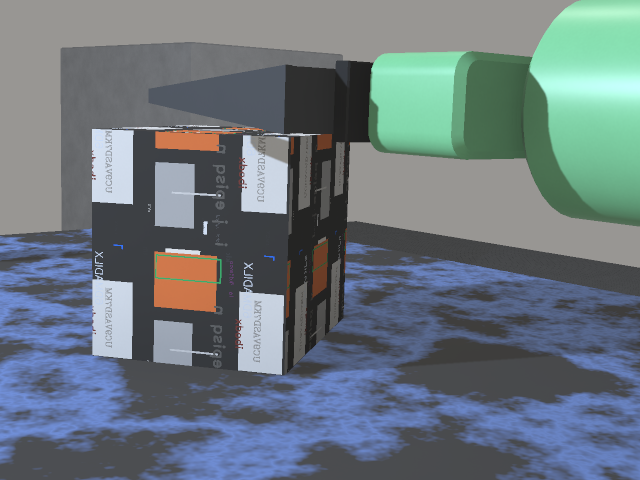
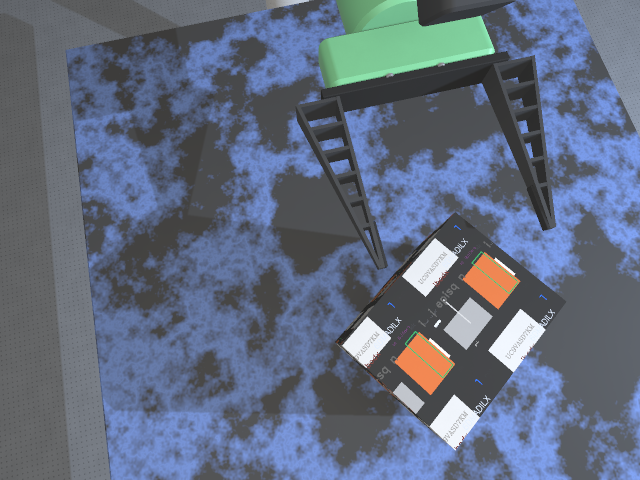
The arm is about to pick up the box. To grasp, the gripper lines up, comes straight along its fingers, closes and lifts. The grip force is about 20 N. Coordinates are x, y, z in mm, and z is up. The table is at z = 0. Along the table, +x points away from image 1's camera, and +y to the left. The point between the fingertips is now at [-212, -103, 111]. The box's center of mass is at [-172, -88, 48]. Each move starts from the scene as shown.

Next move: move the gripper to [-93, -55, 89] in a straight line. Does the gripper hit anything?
Yes.

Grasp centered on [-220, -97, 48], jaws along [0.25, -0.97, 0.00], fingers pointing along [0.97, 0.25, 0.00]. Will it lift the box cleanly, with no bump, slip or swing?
No.

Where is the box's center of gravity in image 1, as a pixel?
[232, 234]
